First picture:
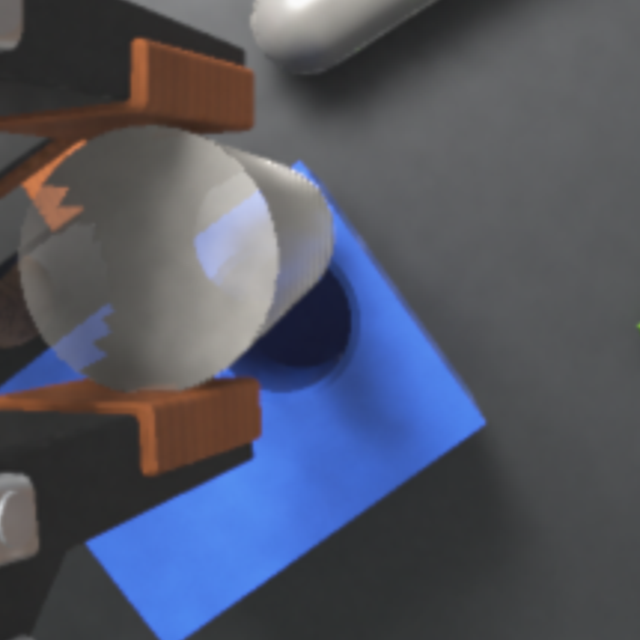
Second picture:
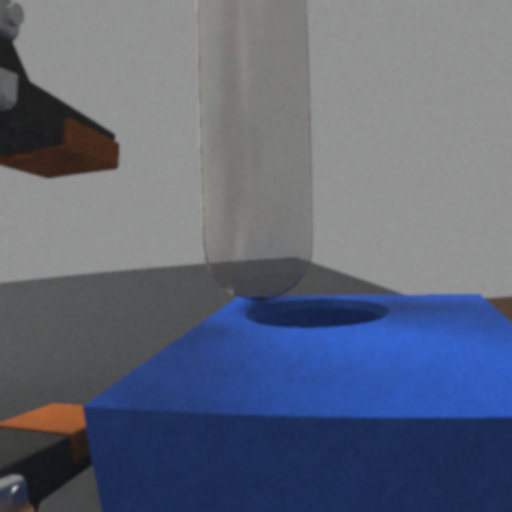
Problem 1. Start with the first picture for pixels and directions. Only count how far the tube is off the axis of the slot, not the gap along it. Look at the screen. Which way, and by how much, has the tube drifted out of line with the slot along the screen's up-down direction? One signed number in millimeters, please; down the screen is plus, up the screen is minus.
-18.9 mm

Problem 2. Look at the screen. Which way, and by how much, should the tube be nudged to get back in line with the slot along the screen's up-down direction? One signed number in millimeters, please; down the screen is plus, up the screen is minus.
+18.9 mm

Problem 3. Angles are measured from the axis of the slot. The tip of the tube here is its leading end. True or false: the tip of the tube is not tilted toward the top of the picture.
False

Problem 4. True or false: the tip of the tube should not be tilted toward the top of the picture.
True

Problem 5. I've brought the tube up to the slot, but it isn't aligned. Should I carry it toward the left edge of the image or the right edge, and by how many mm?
The right edge, 1.3 mm

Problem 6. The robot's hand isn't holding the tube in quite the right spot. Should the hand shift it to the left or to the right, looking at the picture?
It should shift it to the right.
